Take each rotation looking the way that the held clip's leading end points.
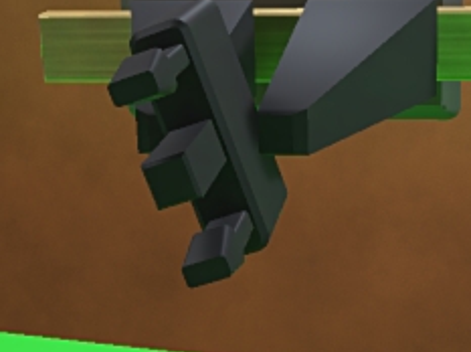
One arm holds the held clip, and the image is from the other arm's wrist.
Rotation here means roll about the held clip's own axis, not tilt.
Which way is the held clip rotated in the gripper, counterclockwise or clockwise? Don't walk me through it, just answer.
clockwise
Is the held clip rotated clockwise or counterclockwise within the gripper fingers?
clockwise
